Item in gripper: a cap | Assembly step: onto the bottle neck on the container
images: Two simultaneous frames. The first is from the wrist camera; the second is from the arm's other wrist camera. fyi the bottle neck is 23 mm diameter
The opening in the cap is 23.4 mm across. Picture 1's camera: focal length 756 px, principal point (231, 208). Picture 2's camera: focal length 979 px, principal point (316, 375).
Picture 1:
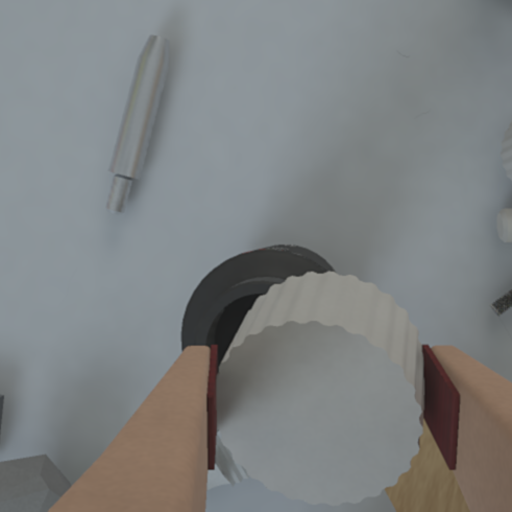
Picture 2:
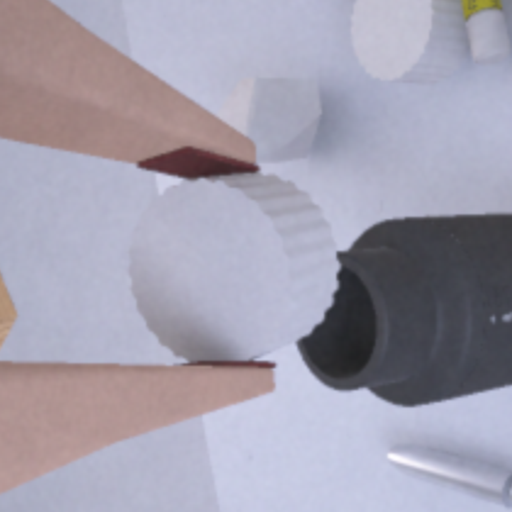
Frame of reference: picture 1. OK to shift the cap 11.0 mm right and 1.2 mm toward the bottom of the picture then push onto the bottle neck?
No. That move goes the wrong way. Tilt the cap's tail end 8.3 degrees right and 20.1 degrees toward the top of the picture, pivoting on its leading end. Shift the cap 11.0 mm left and 1.2 mm toward the bottom of the picture. Then guide it straight on.
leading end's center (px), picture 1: (329, 357)
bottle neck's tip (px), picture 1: (261, 350)
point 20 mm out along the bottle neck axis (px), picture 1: (250, 372)
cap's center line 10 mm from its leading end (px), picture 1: (319, 393)
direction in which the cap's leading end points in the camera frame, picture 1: [0.25, -0.31, 0.92]
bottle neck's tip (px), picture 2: (335, 322)
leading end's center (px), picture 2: (260, 261)
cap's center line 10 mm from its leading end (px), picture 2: (226, 270)
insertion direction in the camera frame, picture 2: [0.74, -0.13, 0.66]
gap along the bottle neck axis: 12.6 mm
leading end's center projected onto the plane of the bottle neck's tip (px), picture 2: (320, 257)
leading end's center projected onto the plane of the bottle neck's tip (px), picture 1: (328, 344)
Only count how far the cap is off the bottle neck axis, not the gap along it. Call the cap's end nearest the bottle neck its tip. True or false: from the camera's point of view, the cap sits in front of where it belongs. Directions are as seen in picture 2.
False
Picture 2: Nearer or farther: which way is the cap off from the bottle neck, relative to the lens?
Farther
